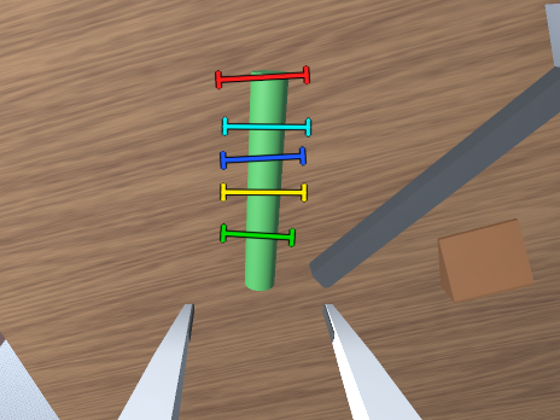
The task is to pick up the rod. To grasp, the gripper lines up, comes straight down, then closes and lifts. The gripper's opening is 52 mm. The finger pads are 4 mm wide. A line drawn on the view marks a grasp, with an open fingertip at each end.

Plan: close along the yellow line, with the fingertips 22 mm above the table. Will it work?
No
